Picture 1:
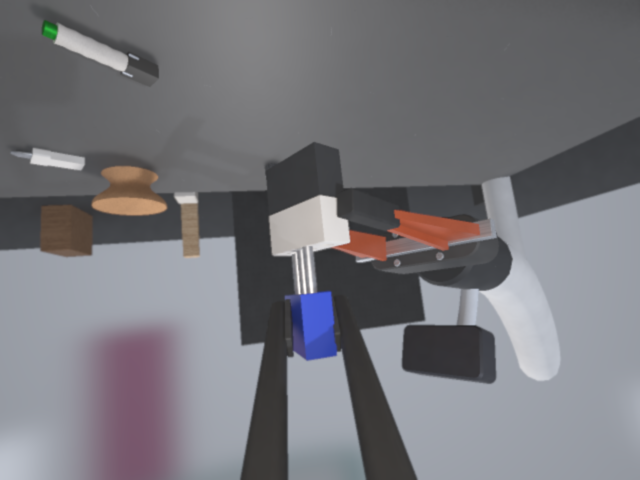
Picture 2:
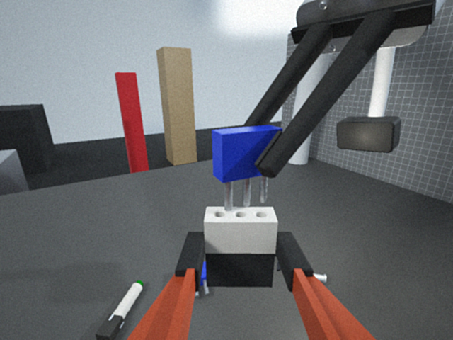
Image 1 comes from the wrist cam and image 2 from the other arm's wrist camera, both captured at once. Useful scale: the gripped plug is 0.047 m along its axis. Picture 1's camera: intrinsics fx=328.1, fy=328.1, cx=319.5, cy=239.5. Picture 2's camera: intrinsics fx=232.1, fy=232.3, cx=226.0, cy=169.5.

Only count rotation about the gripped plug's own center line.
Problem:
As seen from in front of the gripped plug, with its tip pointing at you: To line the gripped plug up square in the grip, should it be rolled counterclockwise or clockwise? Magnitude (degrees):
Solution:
14.1 degrees clockwise
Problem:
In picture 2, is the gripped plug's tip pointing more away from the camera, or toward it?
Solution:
away
